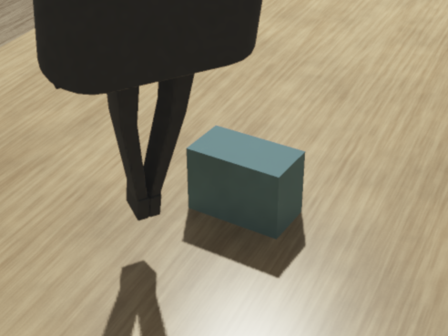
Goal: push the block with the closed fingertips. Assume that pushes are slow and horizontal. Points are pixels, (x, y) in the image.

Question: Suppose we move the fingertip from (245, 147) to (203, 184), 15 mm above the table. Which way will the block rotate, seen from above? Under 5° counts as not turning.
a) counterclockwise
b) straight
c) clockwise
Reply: a
